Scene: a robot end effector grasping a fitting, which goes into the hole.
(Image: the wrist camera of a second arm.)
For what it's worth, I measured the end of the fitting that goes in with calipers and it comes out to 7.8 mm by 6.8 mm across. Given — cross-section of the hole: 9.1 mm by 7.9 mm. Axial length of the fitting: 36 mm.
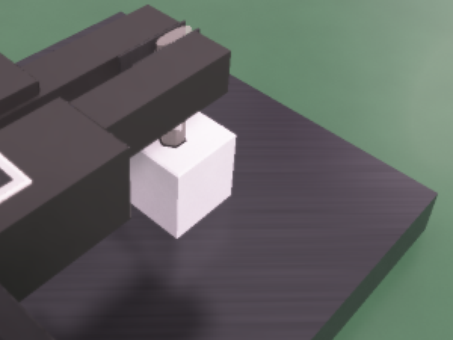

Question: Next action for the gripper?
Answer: It's lined up and straight, so slide it straight in.

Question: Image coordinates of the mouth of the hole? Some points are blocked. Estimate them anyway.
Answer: (172, 138)

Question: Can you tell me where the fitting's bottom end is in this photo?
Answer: (172, 137)

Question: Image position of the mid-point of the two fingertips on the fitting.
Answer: (191, 44)

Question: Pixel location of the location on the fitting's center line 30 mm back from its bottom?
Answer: (174, 55)

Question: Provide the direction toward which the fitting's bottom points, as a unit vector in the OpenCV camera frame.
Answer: [-0.05, 0.79, 0.61]

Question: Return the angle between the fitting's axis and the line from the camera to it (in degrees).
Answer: 47°

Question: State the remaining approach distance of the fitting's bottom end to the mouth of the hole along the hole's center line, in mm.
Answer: 0 mm

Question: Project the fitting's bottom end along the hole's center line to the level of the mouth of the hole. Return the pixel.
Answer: (172, 138)
